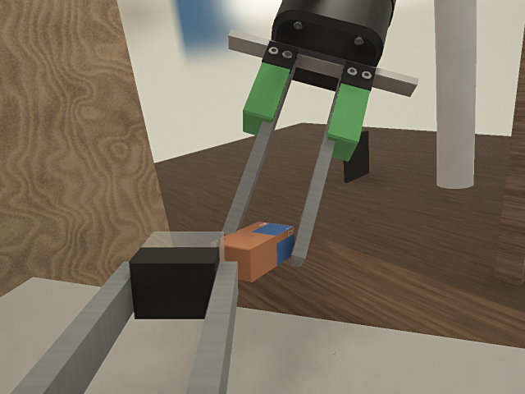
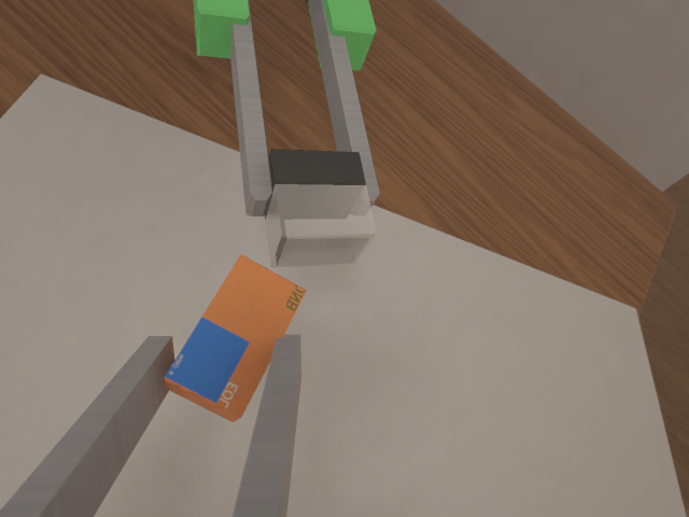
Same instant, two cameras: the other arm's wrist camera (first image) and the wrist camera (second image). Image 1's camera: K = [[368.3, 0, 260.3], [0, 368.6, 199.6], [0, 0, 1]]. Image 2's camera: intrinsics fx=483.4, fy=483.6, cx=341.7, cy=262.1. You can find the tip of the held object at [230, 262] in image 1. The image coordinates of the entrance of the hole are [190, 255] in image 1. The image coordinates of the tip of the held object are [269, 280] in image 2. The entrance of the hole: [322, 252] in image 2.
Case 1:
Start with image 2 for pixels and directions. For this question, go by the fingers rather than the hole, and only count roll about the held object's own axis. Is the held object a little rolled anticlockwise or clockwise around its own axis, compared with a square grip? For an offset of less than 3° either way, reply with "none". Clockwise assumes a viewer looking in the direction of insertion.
clockwise
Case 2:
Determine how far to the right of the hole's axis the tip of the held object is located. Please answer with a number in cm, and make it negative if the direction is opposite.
-1.56
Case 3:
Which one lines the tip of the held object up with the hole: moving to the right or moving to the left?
right
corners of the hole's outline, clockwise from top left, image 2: [286, 239], [369, 237], [352, 262], [276, 265]
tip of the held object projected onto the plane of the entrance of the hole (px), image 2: [267, 261]
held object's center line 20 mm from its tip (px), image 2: [234, 342]
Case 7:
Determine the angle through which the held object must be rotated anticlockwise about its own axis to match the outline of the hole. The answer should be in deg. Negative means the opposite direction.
3.3
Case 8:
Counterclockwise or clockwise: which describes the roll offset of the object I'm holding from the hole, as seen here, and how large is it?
Clockwise, 3.3°.
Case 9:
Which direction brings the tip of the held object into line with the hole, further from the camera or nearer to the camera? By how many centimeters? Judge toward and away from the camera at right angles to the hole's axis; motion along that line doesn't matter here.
nearer, 0.15 cm
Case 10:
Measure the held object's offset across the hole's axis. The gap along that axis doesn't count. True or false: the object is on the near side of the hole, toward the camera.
False
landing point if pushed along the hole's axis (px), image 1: [229, 268]
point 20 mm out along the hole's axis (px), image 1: [198, 237]
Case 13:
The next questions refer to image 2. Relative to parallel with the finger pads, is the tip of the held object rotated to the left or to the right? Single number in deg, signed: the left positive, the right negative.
-23.9
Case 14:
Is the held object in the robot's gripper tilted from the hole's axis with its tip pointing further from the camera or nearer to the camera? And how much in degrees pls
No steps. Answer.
further, 7.3°
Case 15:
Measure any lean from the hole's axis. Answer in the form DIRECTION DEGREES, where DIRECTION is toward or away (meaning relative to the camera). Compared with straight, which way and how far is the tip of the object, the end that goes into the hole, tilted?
away 7.3
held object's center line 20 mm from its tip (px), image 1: [257, 247]
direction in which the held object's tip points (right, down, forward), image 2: [0.39, -0.79, 0.47]
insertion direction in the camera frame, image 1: [0.00, 0.26, -0.97]
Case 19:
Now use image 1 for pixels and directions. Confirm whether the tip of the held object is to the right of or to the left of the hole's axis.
right
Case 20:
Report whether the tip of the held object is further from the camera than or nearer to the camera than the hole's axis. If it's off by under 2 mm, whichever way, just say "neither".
neither
